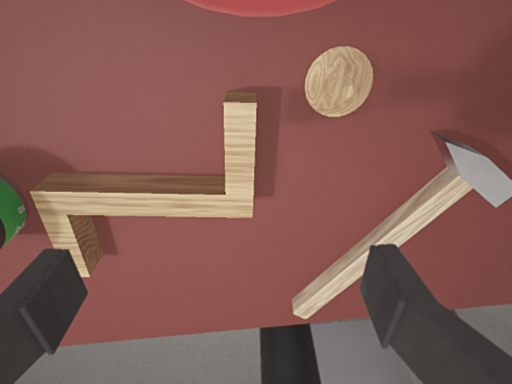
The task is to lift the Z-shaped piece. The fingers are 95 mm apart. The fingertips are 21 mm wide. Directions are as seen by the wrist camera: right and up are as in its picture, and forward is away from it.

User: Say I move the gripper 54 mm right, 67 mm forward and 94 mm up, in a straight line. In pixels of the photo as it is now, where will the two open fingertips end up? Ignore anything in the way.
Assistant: (248, 70) and (416, 69)

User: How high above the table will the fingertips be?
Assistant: 30 mm

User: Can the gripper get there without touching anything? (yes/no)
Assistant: yes
